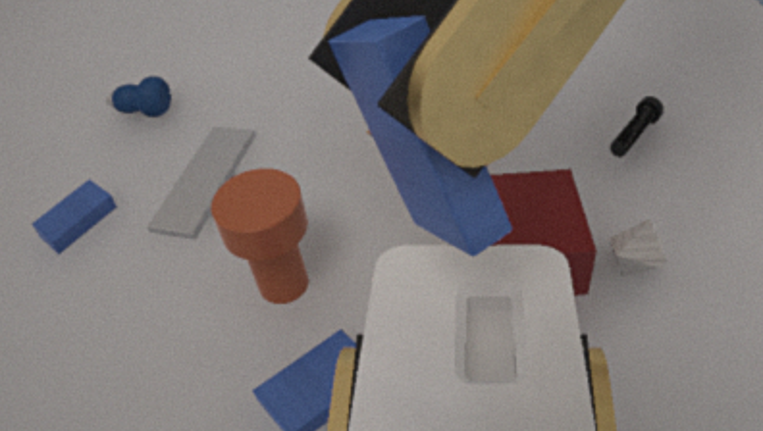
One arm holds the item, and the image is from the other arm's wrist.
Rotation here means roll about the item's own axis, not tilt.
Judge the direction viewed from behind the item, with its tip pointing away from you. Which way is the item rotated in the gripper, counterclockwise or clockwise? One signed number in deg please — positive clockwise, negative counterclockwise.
-1.7
